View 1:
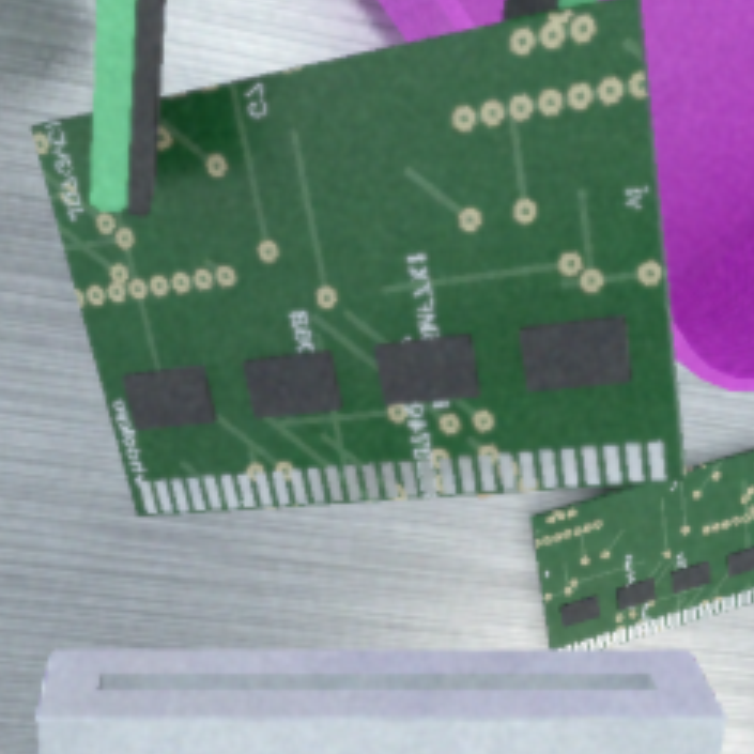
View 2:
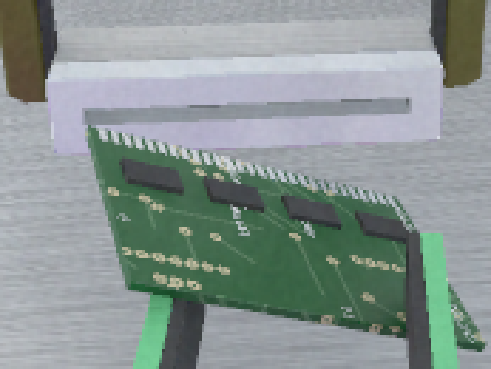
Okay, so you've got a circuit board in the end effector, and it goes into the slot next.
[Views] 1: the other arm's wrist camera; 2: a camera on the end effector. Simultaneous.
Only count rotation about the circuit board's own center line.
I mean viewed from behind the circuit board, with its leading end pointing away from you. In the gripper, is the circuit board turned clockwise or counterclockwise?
Clockwise
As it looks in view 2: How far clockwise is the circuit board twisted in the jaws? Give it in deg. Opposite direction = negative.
+26
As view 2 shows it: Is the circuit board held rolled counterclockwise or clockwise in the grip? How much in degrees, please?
Clockwise, 26°
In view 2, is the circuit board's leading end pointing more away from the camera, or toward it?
Away
